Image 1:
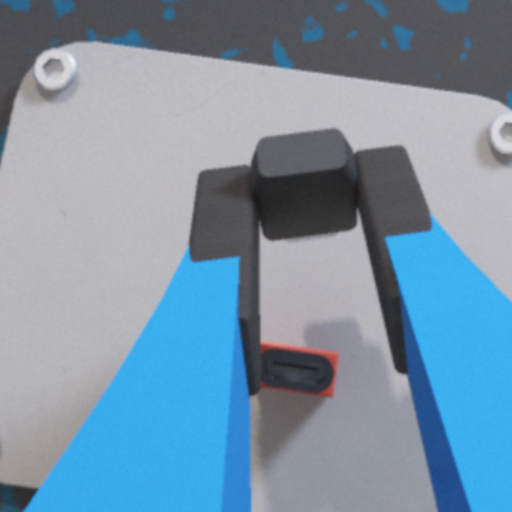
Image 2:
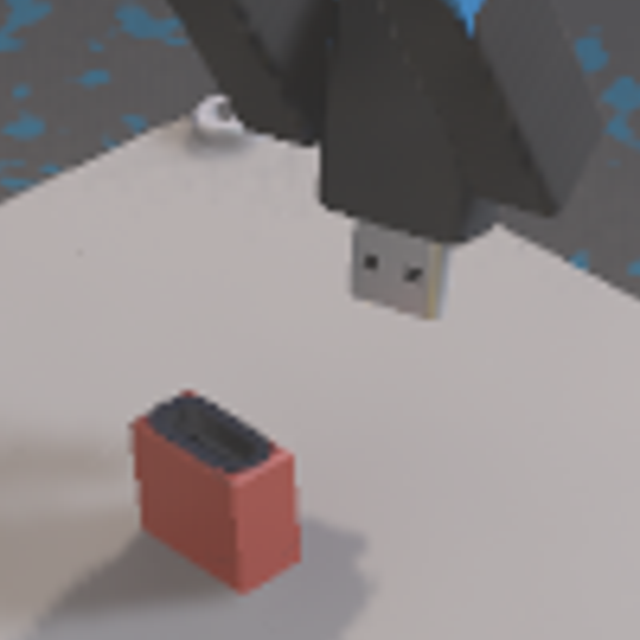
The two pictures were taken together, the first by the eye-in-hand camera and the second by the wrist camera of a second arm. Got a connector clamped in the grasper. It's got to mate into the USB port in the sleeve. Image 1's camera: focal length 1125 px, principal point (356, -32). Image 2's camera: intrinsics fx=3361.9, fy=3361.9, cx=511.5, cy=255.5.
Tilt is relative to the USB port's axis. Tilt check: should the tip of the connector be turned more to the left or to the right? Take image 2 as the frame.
right
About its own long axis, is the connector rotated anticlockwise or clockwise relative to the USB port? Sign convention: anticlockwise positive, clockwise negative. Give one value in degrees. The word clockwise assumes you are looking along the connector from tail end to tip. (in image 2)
15
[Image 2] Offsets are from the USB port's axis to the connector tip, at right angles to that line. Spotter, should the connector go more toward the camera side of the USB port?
Yes
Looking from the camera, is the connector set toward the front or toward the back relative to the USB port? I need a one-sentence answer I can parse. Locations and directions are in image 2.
It is set toward the back.
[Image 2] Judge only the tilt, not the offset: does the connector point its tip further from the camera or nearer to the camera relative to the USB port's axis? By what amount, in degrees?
13 deg nearer
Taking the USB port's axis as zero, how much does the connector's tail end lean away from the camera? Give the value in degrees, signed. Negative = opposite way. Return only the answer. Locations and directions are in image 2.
13
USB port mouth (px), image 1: (294, 370)
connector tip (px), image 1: (310, 231)
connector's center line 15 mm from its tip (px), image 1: (306, 193)
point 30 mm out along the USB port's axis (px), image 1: (289, 386)
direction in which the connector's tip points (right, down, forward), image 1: [0.01, 0.54, 0.84]
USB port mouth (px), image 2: (210, 433)
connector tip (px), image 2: (396, 306)
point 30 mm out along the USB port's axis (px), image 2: (173, 72)
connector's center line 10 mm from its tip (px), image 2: (409, 179)
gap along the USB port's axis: 1.4 mm
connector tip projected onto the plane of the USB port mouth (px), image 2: (397, 321)
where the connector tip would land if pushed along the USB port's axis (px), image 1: (310, 232)
